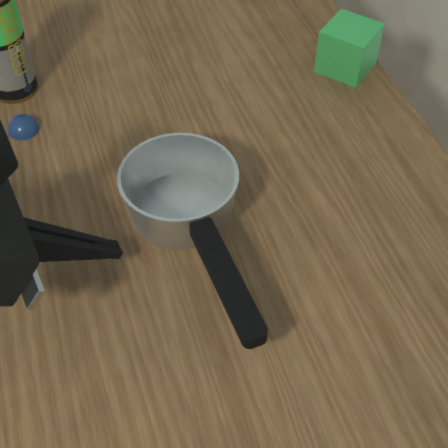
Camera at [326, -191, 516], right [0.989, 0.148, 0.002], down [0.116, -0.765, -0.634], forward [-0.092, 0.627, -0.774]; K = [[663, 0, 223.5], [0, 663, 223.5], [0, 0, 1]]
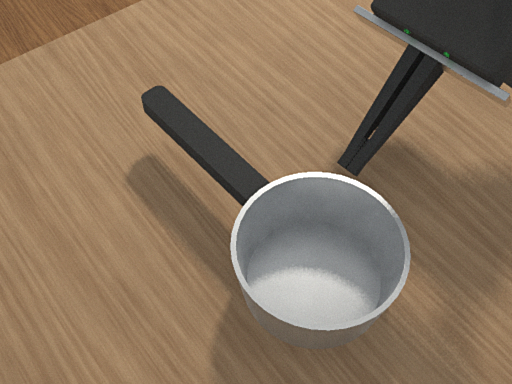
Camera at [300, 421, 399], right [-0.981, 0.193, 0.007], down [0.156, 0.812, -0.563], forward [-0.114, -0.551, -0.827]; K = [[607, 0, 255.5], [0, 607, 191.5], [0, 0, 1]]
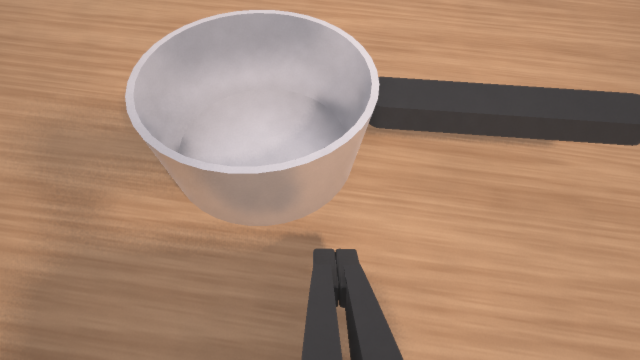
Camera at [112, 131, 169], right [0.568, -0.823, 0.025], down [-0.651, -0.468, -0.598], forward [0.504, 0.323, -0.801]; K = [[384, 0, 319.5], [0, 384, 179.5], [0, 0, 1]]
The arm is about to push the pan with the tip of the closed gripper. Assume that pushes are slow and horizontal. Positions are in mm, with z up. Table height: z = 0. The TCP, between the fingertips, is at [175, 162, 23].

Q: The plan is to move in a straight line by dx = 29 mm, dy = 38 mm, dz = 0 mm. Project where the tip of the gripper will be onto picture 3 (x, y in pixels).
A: [301, 170]

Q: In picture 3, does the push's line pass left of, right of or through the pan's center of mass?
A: Through it

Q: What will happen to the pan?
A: It slides along with almost no turn.
